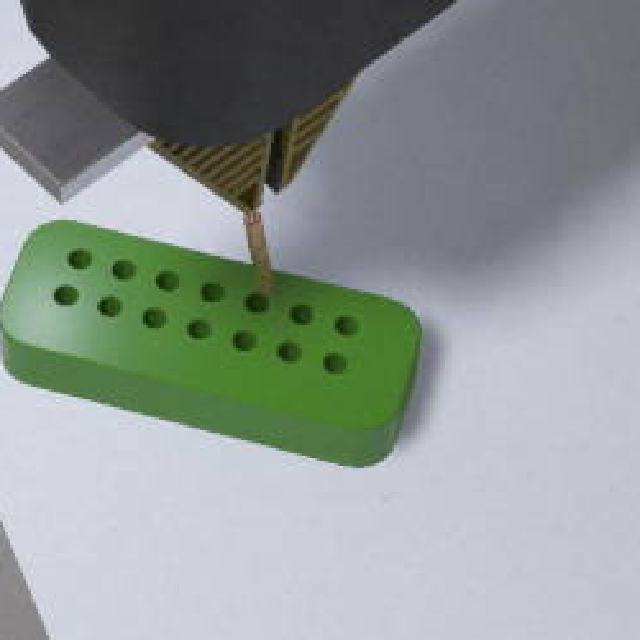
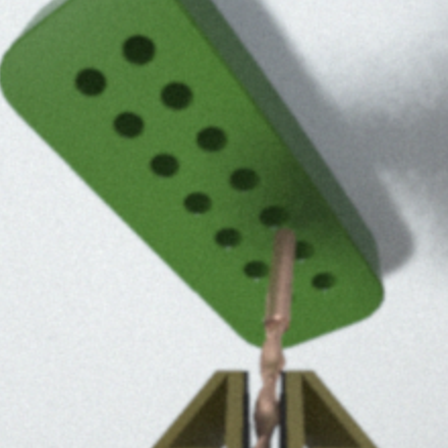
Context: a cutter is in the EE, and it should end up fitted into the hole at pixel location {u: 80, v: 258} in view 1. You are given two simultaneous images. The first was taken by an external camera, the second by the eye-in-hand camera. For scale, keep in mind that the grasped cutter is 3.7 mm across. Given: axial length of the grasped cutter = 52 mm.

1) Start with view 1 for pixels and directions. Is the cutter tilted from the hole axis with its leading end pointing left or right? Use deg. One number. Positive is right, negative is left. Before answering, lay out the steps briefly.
Leading end at (266, 288)
20 mm back along its center line: (254, 227)
If it were straight, that would be at (270, 231)
The difference has a component of 15.9 px left
At about 5.06 px/mm, that's 15.9 / 5.06 = 3.1 mm
Its rear end leans asin(3.1 / 20) = 9° that way, so its leading end points right
Answer: +9

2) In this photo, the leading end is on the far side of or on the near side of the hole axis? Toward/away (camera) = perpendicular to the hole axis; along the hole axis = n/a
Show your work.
View 1: leading end at (266, 288), hole at (80, 258)
View 2: leading end at (285, 236), hole at (139, 50)
Let g be the gap along the axis, d the offset away from view 1's camera, and s the offset to the right in view 1
s ≈ 38.3 mm
In view 1 it looks -7.3 mm out along the axis: 0.57 g + 0.82 d - 0.05 s = -7.3
In view 2 it looks 20.0 mm out along the axis: 0.45 g - 0.86 d + 0.26 s = 20.0
Solving: g = 4.2 mm, d = -9.5 mm
Answer: Near side

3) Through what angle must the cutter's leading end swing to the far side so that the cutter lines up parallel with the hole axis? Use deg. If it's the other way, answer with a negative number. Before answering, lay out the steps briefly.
Leading end at (266, 288)
20 mm back along its center line: (254, 227)
If it were straight, that would be at (270, 231)
The difference has a component of 4.8 px to the far side
At about 4.11 px/mm, that's 4.8 / 4.11 = 1.2 mm
Its rear end leans asin(1.2 / 20) = 3° that way, so its leading end points to the near side
Answer: +3
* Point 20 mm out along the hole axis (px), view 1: (78, 201)
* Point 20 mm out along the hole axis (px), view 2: (112, 120)
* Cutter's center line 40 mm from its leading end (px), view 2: (267, 416)
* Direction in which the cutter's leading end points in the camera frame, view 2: [0.08, -0.63, 0.77]
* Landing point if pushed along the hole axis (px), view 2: (284, 220)
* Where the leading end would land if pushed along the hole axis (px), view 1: (266, 299)

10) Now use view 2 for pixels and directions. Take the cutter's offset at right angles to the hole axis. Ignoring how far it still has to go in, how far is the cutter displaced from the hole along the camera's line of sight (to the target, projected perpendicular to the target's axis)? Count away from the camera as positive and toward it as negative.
+29.8 mm

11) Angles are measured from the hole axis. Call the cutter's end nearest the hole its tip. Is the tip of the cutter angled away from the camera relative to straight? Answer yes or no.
yes

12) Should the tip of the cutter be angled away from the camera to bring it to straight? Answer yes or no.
no
